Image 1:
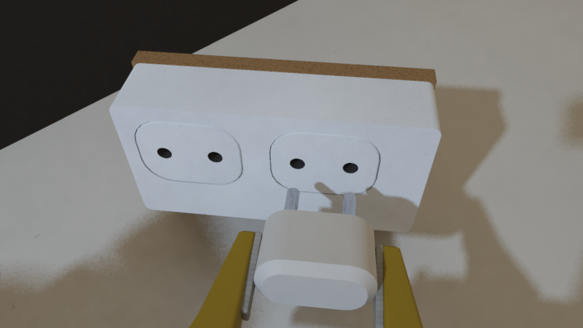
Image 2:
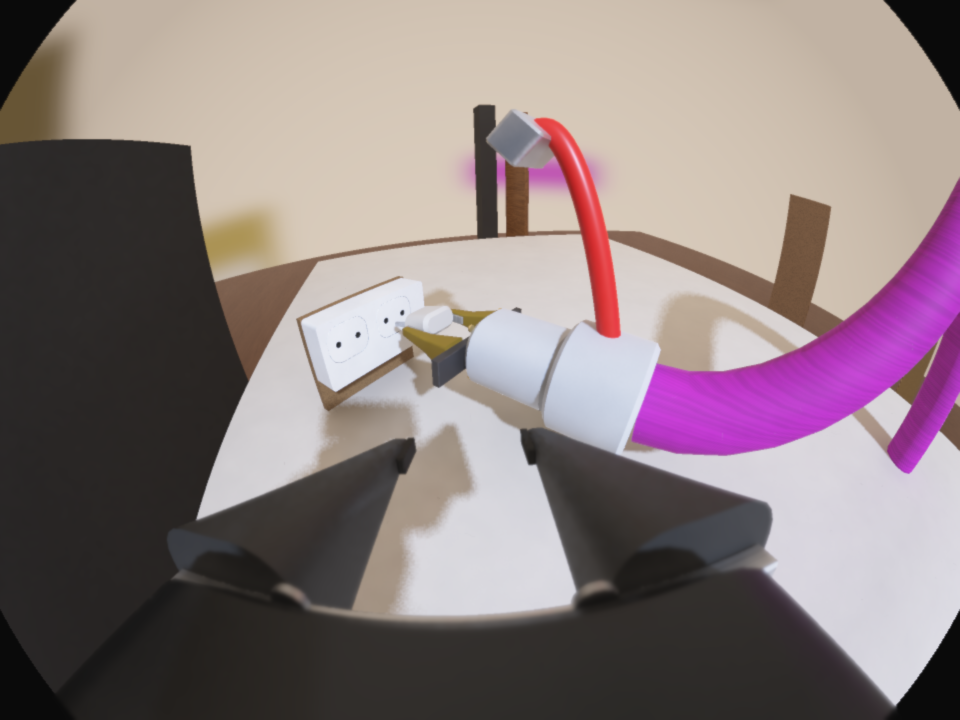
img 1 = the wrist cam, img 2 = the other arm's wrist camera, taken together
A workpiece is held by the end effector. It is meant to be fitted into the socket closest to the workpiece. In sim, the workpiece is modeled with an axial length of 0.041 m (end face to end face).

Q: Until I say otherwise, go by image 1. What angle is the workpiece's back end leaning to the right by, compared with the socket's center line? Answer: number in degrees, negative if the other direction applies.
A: 0.7
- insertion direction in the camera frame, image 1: [0.11, -0.72, 0.68]
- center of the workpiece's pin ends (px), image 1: (321, 194)
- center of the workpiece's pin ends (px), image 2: (404, 319)
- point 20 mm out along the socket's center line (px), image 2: (410, 321)
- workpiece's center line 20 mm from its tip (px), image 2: (421, 320)
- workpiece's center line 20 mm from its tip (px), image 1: (318, 235)
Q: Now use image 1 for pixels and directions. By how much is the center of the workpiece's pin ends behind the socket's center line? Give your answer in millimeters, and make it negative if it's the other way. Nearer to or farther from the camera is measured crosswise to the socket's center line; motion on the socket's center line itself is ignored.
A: 0.1
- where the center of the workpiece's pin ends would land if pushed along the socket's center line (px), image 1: (323, 166)
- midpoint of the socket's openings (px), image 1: (323, 166)
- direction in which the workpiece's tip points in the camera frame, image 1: [0.10, -0.58, 0.81]
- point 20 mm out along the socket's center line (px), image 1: (319, 210)
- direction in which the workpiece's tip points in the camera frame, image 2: [-0.81, -0.10, 0.58]
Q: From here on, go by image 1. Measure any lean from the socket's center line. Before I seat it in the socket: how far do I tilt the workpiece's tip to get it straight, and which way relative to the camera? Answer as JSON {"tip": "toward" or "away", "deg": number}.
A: {"tip": "toward", "deg": 10.9}
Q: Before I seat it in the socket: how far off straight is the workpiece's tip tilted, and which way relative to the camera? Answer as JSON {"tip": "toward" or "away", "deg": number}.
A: {"tip": "away", "deg": 10.9}
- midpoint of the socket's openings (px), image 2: (394, 316)
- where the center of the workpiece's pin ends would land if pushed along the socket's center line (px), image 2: (394, 316)
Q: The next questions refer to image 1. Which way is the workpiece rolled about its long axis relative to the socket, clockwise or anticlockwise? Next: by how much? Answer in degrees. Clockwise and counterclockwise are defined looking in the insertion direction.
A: 0.8° clockwise
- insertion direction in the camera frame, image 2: [-0.82, -0.28, 0.50]
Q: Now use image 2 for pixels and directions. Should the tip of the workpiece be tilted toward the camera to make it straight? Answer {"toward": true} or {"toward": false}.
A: {"toward": true}
